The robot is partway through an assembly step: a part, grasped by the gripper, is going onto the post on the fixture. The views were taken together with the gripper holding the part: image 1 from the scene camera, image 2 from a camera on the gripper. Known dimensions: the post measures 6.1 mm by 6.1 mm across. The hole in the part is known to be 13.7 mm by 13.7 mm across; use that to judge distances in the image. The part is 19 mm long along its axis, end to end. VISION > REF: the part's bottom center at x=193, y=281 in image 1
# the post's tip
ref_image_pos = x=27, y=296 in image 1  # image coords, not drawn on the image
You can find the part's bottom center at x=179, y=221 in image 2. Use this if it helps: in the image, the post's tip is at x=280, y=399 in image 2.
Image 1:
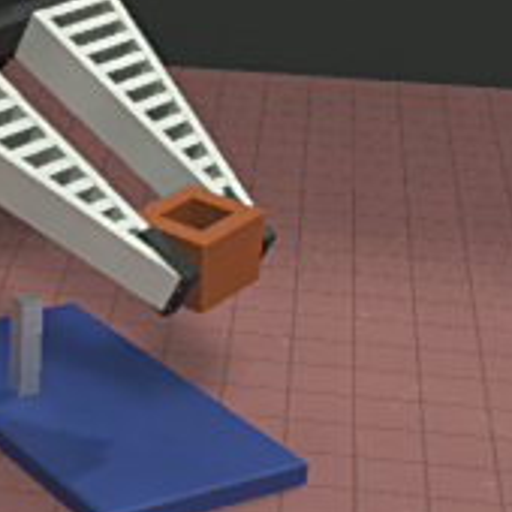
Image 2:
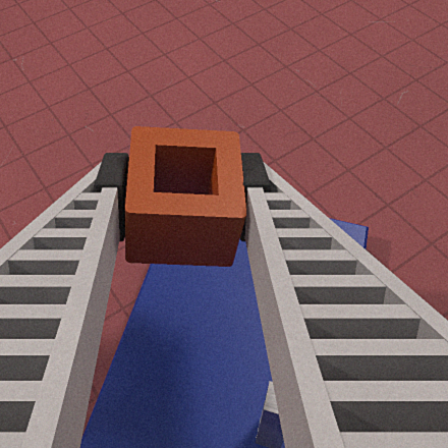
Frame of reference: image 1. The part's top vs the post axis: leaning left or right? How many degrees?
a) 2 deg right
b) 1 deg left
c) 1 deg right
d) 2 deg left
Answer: d
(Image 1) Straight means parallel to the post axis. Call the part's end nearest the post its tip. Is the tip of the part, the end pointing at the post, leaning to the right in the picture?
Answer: Yes
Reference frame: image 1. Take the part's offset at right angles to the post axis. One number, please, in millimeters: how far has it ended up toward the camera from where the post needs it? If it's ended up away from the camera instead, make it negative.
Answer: +8.0 mm
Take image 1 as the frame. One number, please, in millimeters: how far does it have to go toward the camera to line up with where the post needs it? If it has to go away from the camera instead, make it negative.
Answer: -8.0 mm
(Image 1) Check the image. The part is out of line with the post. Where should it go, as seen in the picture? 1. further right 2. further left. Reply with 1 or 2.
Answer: 2
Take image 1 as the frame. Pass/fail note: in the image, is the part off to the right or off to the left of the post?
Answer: Off to the right
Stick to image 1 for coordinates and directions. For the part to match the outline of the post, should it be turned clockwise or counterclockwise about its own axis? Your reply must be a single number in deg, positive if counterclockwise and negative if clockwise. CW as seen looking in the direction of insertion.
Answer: -17
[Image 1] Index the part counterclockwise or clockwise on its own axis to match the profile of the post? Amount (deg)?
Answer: 17 deg clockwise
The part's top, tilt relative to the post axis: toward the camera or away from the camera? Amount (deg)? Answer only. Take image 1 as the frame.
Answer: 6 deg toward
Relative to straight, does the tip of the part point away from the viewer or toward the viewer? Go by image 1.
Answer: away
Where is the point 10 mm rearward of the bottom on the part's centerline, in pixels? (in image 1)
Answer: x=195, y=246
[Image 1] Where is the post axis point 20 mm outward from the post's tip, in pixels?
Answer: x=29, y=225
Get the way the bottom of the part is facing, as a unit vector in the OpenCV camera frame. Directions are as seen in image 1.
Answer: [0.04, 0.78, 0.63]
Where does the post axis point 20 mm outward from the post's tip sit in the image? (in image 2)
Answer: x=291, y=364
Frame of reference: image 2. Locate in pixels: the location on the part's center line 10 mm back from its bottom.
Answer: x=182, y=195
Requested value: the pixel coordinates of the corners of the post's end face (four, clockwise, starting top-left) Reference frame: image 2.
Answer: x=269, y=381, x=297, y=389, x=292, y=418, x=263, y=409
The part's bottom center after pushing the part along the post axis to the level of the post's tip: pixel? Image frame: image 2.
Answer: x=181, y=243
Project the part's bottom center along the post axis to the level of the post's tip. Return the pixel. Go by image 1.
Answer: x=190, y=317
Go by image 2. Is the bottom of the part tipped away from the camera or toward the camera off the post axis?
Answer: toward
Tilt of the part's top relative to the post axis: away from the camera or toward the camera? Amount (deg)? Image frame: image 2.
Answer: 3 deg away
